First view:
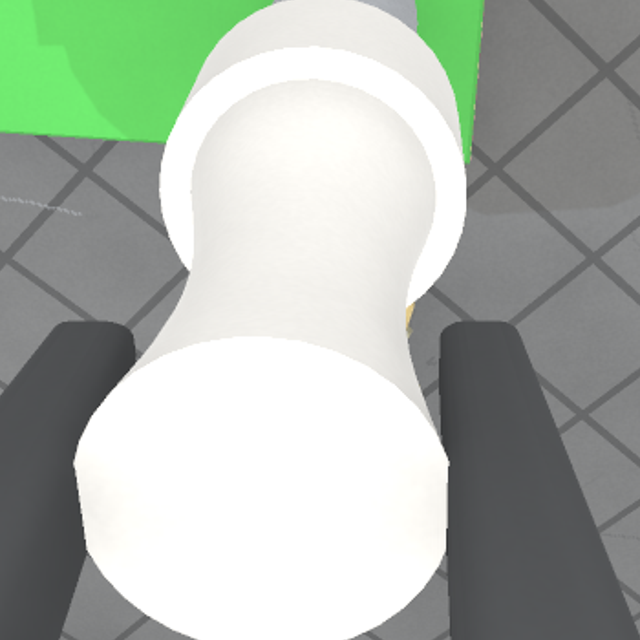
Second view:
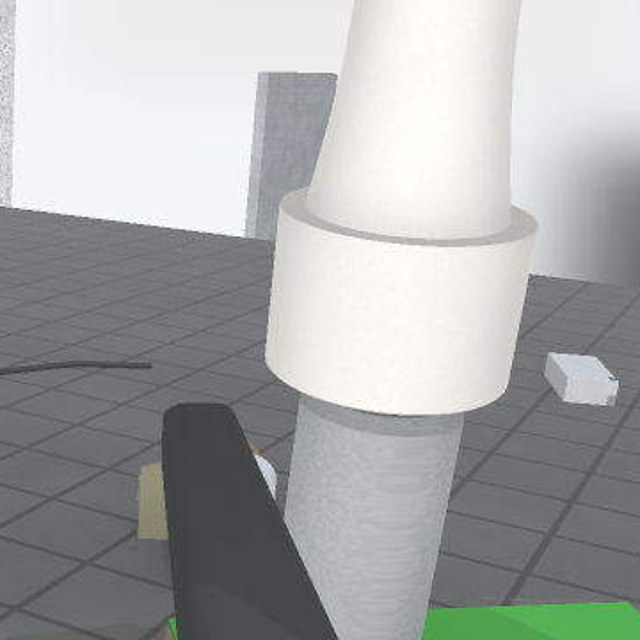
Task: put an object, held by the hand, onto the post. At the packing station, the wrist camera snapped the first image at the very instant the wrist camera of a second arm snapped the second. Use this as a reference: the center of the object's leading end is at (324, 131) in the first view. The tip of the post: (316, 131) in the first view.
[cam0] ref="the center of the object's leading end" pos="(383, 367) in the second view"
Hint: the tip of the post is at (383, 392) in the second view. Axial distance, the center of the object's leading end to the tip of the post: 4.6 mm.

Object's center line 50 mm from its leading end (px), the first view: (295, 308)
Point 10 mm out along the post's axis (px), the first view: (309, 159)
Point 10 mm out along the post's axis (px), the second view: (393, 327)
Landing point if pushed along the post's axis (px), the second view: (379, 397)
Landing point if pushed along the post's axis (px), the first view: (327, 118)
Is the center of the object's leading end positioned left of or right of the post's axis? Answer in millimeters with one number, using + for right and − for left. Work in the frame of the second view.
-0.5
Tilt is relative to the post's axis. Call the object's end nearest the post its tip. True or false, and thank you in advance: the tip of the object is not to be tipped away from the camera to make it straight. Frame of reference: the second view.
True
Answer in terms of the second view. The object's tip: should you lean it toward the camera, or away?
toward
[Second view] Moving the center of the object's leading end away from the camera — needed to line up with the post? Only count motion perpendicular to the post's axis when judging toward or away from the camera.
Yes
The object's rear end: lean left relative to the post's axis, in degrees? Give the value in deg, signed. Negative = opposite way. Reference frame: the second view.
+1
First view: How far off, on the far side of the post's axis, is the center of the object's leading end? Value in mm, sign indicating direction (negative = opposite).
-2.1
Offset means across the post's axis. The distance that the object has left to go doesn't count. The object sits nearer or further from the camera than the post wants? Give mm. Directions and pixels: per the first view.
Nearer, 2.1 mm.
